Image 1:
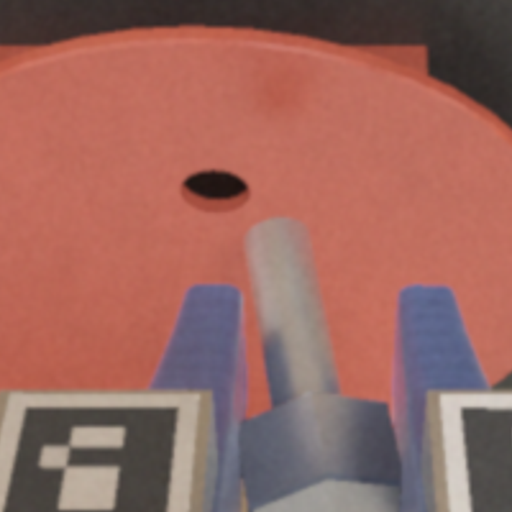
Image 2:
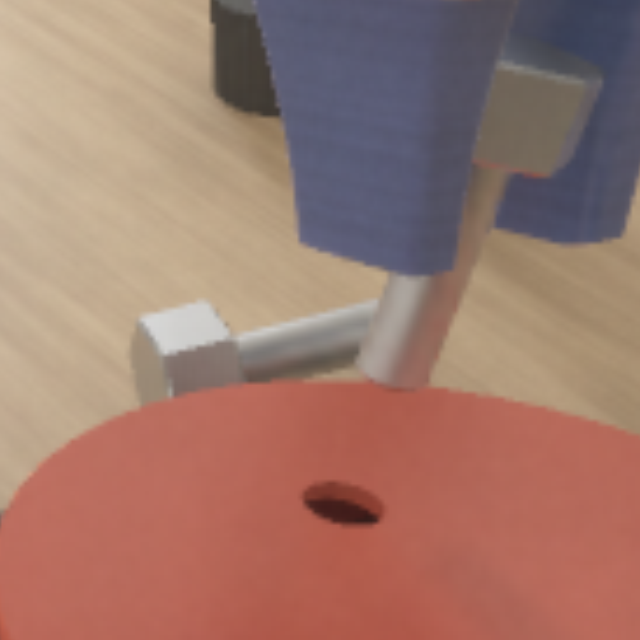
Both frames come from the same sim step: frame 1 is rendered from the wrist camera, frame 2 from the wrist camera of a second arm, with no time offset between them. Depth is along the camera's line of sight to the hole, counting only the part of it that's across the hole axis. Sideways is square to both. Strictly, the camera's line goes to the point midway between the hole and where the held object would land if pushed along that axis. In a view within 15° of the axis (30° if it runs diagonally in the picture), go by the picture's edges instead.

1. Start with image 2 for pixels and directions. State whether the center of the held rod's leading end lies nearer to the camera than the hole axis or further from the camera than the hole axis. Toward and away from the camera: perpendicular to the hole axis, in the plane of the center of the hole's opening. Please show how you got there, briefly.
Image 2: leading end at (388, 380), hole at (343, 503)
Image 1: leading end at (275, 232), hole at (215, 191)
Let g be the gap along the axis, d the offset away from image 2's camera, and s the offset to the right in image 2
s ≈ 1.3 mm
In image 2 it looks 13.6 mm out along the axis: 0.87 g + 0.5 d = 13.6
In image 1 it looks 4.2 mm out along the axis: 0.79 g - 0.47 d + 0.41 s = 4.2
Solving: g = 10.2 mm, d = 9.4 mm
Answer: Further
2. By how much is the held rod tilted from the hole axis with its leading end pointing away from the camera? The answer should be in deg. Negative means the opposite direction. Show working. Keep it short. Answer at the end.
If it were straight, the held rod would be seen about 64° from end-on
It's seen about 71° from end-on
Its rear end leans 71 - 64 = 7° further from the camera, so its leading end points nearer to the camera
Answer: -7
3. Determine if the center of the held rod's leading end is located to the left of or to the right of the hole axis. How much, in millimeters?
Right, 1.3 mm
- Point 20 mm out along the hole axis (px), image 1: (207, 330)
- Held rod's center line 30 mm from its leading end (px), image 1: (318, 466)
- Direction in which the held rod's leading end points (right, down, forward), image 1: [-0.17, -0.81, 0.55]
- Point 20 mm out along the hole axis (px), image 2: (387, 332)
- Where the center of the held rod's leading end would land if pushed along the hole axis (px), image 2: (367, 464)
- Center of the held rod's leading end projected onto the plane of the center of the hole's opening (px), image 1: (277, 163)
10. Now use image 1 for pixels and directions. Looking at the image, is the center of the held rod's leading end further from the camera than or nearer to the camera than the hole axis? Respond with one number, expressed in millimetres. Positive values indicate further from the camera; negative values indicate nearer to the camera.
-6.1
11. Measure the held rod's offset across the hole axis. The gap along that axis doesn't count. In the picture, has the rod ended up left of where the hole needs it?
No
